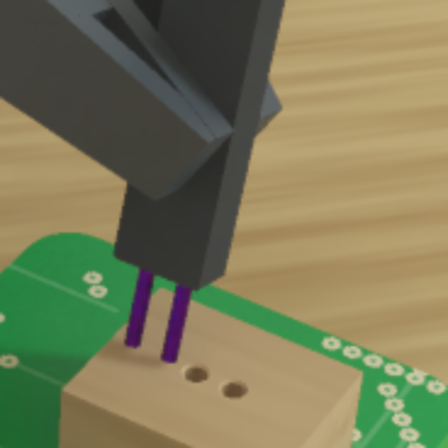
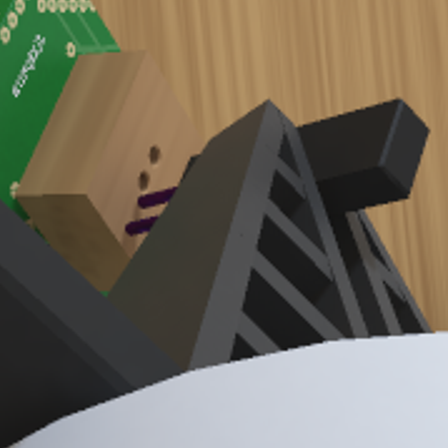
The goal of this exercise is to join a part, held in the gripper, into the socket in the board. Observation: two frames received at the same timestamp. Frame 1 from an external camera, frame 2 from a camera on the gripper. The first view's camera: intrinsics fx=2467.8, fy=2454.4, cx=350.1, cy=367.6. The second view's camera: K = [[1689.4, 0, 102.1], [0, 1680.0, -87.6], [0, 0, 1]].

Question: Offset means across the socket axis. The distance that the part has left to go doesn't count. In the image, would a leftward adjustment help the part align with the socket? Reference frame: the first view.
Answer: No
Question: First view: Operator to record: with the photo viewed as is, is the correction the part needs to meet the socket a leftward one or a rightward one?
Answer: Rightward
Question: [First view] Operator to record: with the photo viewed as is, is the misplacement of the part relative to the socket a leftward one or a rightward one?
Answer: Leftward
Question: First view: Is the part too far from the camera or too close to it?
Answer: Too far from the camera, by 2 mm.
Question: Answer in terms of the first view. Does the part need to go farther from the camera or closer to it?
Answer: Closer to the camera, by 2 mm.
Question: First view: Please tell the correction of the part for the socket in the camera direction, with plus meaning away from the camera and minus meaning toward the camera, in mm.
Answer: -2 mm
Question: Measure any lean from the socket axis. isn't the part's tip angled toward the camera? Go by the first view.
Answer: yes
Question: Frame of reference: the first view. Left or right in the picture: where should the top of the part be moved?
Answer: Left
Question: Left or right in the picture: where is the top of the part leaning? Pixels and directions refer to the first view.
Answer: Right
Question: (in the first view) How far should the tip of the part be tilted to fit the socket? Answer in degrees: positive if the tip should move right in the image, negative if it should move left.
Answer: +6.3°
